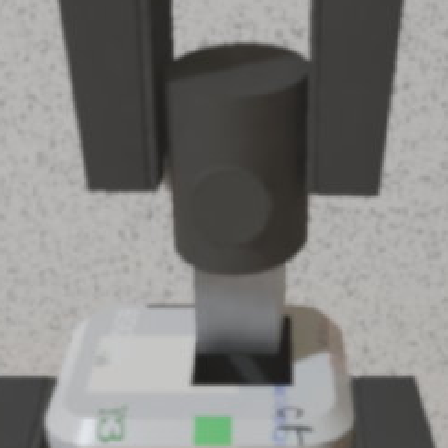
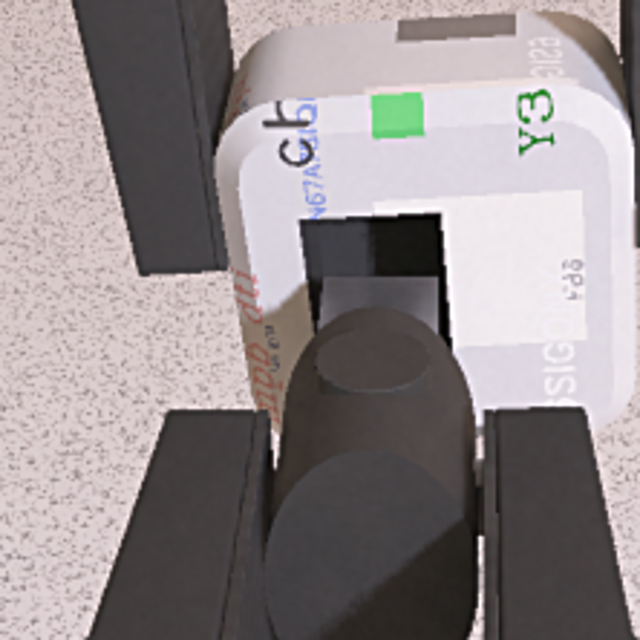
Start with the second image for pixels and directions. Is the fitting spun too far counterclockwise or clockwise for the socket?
Clockwise
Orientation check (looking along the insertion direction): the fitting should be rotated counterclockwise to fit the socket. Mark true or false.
True
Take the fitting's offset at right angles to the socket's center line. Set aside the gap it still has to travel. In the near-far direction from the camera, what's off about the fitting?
It's too far from the camera.
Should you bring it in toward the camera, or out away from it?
In toward the camera
